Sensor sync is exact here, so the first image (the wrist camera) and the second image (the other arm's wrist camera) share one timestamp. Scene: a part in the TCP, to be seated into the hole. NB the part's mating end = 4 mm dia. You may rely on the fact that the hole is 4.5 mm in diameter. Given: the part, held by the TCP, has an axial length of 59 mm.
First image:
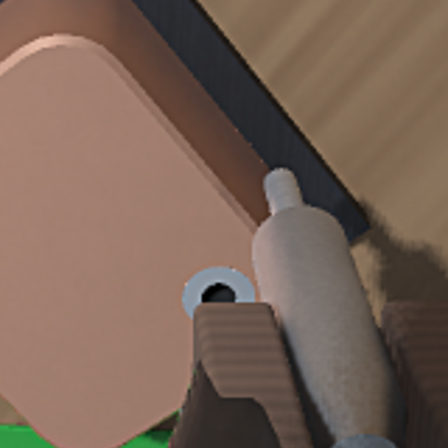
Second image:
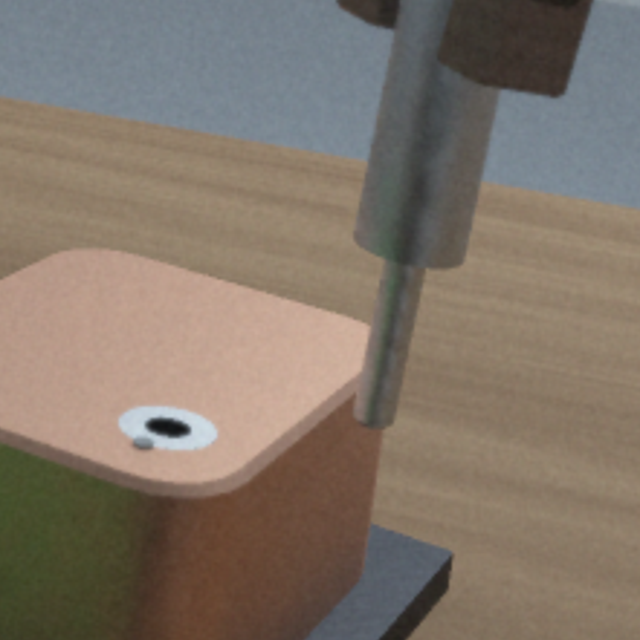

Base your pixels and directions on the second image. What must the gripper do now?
Swing the part's rear end 3 deg left, pivoting on its leading end. Move the part 19 mm left and 4 mm towards the camera. Then guide it straight in.
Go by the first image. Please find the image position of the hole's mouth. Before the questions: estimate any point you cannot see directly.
(218, 297)
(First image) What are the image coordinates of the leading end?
(279, 181)
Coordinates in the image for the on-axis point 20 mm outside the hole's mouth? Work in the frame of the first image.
(226, 386)
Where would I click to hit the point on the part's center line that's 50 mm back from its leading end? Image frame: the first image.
(345, 409)
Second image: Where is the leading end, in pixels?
(372, 423)
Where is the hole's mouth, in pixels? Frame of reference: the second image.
(167, 427)
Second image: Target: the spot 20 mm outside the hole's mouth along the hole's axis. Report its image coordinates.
(192, 229)
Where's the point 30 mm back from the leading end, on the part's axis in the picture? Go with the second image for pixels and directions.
(433, 126)
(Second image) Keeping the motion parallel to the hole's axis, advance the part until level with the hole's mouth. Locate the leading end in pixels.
(368, 445)
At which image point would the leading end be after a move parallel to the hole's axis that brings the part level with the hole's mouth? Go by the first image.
(278, 173)
